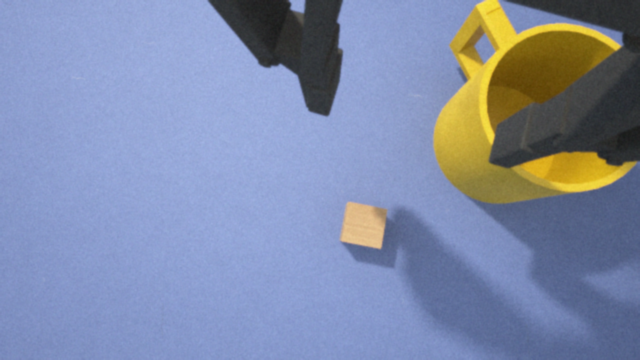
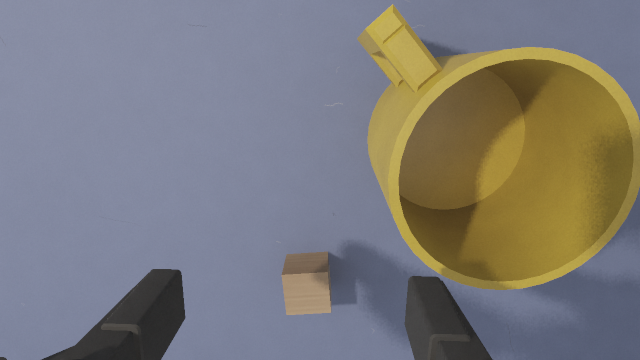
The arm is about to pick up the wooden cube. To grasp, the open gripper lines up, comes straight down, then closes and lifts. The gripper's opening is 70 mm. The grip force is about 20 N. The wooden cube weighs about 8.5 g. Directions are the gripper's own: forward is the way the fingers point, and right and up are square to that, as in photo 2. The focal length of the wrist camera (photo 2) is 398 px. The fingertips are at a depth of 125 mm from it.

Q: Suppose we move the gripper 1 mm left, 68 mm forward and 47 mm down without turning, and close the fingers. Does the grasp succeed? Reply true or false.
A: false
